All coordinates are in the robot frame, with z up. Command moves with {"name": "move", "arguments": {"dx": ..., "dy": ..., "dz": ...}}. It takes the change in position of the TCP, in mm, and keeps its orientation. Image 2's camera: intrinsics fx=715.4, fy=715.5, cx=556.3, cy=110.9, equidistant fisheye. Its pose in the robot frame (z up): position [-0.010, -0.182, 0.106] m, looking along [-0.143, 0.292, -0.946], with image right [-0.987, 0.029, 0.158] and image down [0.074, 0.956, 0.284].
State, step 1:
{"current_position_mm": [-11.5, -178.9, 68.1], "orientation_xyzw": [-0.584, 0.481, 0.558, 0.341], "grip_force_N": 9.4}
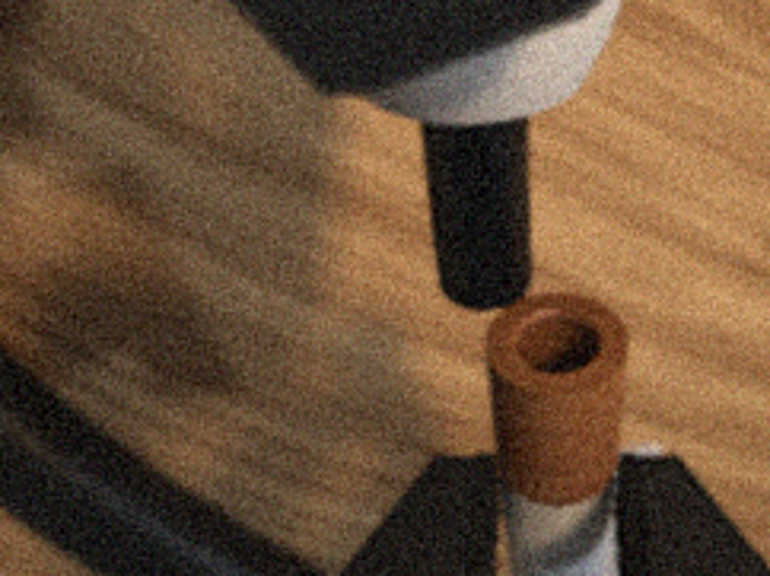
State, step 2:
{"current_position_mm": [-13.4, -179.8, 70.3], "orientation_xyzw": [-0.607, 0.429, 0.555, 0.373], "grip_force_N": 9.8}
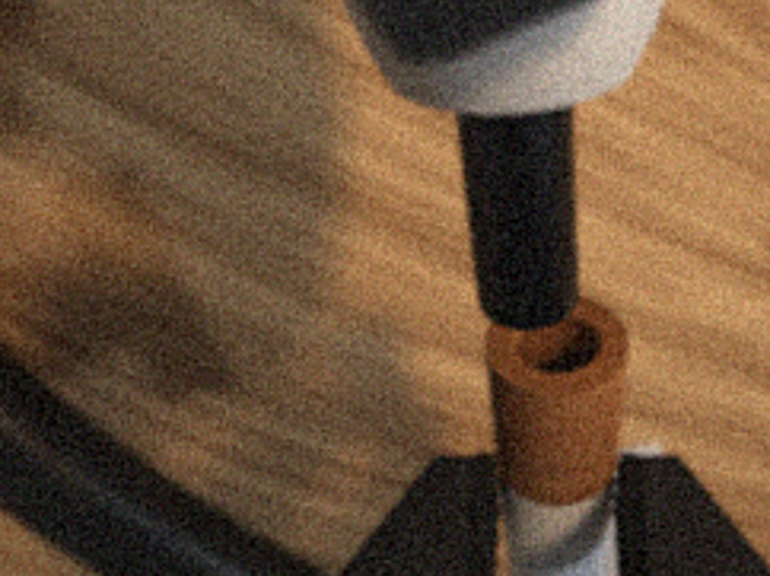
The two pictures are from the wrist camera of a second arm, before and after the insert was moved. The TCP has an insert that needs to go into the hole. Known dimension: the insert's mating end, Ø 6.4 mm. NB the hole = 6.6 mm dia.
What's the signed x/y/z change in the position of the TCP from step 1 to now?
[-1.9, -0.9, 2.2]
